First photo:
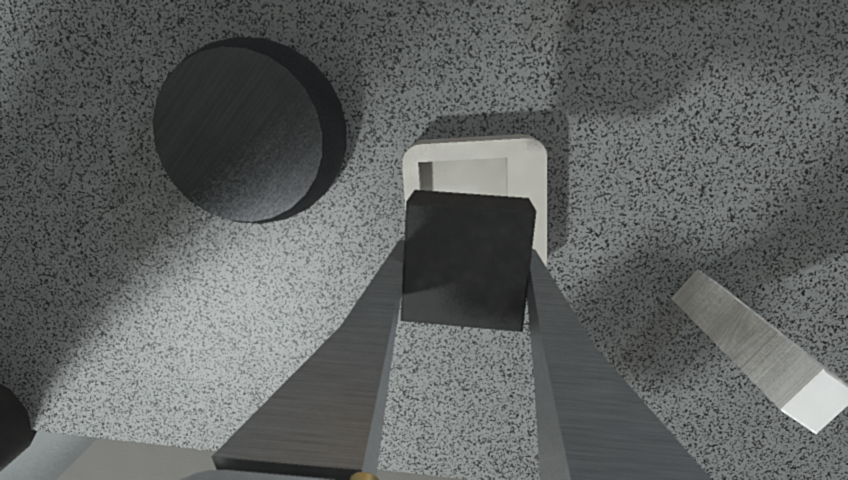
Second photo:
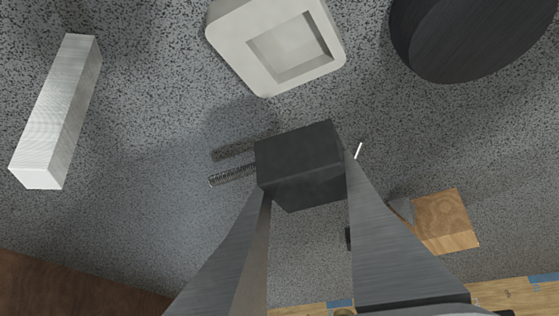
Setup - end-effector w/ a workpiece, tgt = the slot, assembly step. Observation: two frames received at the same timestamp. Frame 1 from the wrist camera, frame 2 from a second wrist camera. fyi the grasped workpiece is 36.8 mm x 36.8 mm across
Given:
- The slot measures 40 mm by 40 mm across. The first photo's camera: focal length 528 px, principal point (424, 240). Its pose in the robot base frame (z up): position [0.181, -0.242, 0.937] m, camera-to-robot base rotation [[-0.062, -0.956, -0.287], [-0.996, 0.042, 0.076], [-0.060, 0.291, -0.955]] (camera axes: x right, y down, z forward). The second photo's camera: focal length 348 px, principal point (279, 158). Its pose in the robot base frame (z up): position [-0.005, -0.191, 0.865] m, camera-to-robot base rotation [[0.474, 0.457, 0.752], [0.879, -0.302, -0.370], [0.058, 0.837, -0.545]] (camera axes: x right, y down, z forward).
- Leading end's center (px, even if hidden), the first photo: (466, 247)
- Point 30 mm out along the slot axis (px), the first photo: (465, 219)
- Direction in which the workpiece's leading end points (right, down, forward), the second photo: [-0.11, -0.85, 0.52]

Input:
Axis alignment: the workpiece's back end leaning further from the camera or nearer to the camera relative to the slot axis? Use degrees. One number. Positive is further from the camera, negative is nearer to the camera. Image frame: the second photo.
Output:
+2
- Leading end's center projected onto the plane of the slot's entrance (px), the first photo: (464, 201)

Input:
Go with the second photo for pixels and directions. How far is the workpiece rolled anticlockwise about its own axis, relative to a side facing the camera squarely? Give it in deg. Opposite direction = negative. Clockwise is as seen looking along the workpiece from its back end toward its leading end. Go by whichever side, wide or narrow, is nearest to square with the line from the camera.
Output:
+13
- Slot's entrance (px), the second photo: (291, 51)
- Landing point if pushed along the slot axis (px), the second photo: (292, 52)

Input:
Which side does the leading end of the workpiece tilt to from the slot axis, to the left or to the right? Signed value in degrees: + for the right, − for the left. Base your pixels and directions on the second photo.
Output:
-3

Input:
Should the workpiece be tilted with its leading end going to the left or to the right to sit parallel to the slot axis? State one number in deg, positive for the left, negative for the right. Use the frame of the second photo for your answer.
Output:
-3

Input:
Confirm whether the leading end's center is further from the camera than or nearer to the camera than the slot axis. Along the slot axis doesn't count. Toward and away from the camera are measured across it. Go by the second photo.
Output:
Further
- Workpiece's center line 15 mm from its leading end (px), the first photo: (466, 260)
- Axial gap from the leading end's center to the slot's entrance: 70.2 mm

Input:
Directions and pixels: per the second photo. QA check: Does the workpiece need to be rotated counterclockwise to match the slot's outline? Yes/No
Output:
Yes

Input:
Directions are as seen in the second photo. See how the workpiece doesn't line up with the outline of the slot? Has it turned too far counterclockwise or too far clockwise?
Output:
clockwise
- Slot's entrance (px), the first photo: (464, 203)
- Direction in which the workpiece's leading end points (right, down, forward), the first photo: [0.09, -0.25, 0.97]
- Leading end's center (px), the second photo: (303, 148)
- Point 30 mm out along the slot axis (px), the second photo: (295, 87)
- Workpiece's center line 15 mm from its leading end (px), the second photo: (307, 175)
